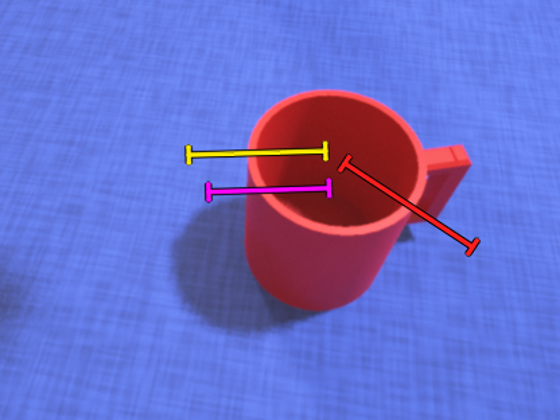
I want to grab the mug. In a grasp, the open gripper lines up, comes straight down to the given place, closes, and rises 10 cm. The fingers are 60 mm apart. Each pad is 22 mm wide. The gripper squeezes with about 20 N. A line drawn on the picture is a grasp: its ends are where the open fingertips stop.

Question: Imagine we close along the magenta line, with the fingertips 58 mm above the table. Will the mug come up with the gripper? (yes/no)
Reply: yes
